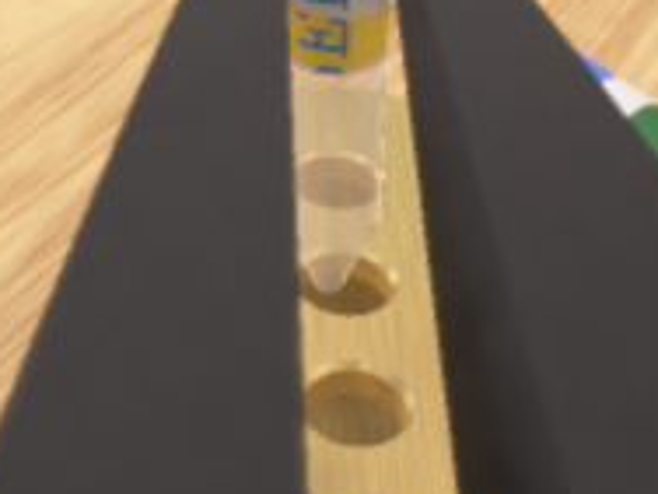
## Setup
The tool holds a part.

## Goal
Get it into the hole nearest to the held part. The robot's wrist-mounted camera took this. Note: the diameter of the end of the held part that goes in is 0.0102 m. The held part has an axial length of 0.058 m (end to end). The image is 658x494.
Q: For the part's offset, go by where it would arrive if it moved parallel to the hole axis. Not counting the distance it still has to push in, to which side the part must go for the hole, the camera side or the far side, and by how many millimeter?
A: To the camera side, 4.5 mm.

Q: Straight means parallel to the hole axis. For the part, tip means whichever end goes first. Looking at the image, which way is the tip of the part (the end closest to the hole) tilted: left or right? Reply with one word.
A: right

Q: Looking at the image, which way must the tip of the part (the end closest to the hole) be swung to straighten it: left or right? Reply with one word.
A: left

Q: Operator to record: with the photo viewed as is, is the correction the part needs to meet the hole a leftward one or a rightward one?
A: Rightward

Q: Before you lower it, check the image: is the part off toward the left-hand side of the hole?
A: Yes

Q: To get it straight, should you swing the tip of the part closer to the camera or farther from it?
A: farther

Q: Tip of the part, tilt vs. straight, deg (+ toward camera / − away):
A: 3°

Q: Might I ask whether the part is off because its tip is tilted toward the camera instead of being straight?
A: Yes
